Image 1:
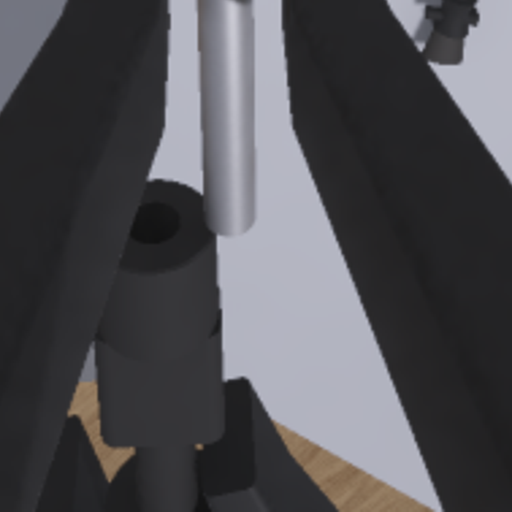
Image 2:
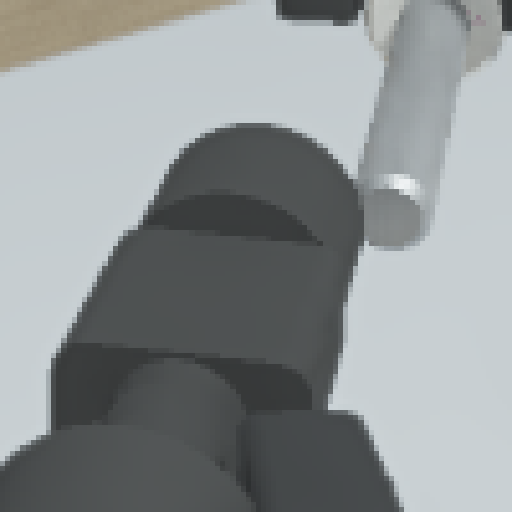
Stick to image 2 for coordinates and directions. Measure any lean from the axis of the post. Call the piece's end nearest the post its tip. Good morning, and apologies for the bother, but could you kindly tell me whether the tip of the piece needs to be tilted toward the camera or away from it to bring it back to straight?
Toward
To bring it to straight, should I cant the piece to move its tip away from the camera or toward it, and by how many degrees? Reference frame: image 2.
Tip toward the camera, 4°
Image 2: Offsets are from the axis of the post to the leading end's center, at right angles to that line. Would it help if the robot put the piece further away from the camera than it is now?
No
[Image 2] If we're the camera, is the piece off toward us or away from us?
away from us
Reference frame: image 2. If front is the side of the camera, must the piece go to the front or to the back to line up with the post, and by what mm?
To the front, 2.8 mm.
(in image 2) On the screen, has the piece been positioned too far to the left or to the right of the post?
It has been positioned too far to the left.
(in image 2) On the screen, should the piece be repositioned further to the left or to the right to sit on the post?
It should be repositioned further to the right.
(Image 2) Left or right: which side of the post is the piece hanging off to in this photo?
left
